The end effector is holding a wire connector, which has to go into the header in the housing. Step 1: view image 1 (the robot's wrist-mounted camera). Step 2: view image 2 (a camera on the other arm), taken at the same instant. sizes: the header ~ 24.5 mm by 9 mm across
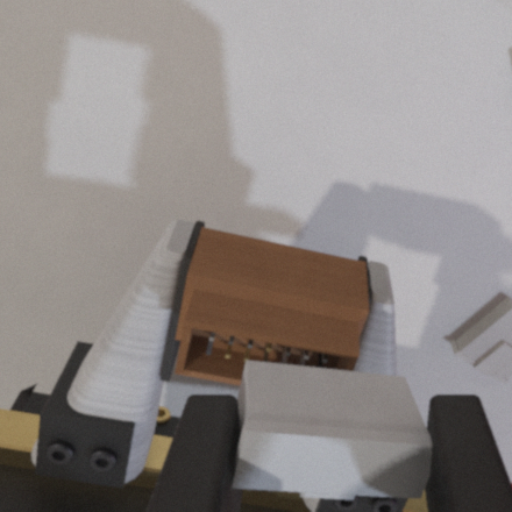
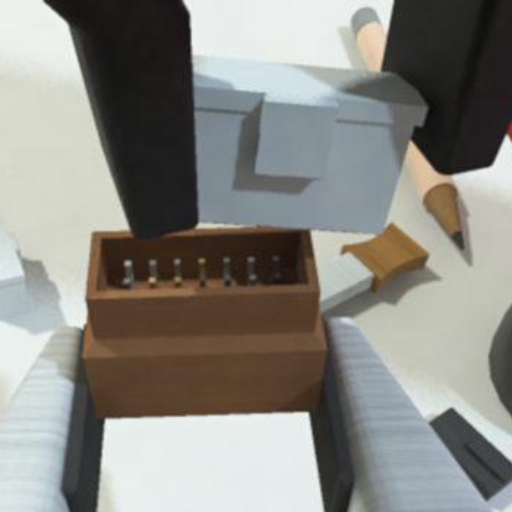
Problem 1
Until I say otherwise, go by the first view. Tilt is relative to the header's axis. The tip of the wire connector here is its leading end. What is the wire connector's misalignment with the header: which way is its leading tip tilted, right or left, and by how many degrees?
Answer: Left, 9 degrees

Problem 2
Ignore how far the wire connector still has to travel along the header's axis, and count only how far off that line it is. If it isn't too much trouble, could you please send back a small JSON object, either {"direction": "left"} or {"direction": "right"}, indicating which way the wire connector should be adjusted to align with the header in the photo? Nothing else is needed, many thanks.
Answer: {"direction": "left"}

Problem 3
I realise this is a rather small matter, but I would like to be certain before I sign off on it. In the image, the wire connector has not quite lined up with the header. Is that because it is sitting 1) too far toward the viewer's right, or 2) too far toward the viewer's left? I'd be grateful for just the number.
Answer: 1

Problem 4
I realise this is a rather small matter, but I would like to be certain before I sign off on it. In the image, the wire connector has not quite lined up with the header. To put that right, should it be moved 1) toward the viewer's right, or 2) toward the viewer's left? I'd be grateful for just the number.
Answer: 2

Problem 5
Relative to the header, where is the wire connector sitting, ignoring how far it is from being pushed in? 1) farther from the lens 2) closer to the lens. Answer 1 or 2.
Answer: 2

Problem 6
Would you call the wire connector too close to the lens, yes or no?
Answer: Yes

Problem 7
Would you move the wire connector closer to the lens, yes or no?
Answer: No

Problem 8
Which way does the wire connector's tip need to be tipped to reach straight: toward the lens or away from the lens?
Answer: Toward the lens, by 9°.

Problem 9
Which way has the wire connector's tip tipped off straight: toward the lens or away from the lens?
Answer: Away from the lens, by 9°.

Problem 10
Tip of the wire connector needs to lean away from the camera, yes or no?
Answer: No

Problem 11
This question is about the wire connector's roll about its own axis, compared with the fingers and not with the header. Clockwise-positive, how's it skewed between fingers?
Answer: +14°
